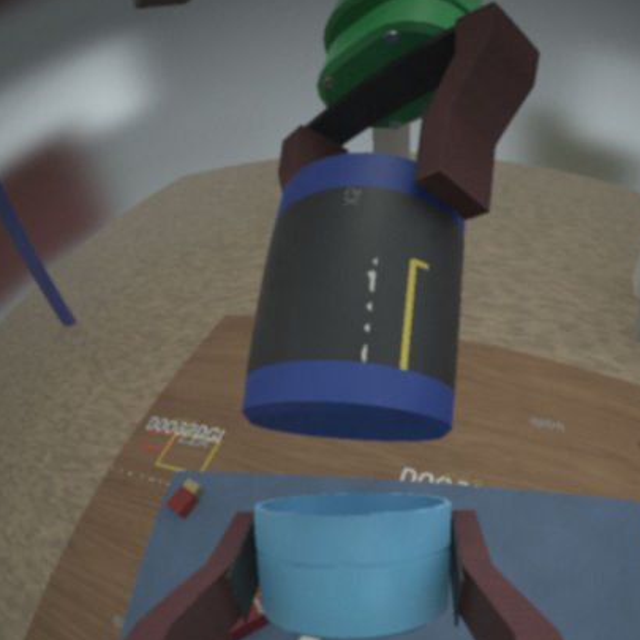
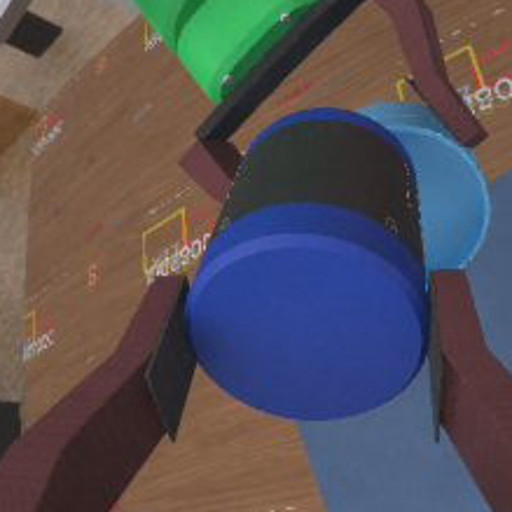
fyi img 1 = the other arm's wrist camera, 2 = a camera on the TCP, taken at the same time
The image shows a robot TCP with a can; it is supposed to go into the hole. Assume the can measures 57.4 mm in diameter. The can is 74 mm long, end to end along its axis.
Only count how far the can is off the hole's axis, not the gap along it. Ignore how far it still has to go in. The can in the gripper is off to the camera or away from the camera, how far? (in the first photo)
To the camera, 31 mm.
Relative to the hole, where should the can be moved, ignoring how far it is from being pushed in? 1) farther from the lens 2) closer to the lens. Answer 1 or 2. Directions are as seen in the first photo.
1
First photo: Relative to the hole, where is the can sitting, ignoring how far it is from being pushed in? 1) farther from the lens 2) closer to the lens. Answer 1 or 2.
2
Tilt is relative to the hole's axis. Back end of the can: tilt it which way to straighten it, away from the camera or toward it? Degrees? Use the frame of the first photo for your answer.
Toward the camera, 4°
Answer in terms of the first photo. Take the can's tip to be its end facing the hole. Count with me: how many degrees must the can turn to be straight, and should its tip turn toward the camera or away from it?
4 degrees, away from the camera.
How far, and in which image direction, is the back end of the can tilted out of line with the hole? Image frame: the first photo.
5° to the right
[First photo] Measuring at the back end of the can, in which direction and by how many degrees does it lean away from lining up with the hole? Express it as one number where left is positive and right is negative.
-5°
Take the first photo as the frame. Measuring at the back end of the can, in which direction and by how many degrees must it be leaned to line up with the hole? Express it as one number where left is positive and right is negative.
+5°
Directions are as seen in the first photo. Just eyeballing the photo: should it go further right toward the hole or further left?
It should go further right.
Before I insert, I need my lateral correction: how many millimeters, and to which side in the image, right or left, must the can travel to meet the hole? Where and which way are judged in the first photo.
2 mm, right
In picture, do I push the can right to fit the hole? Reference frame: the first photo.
Yes
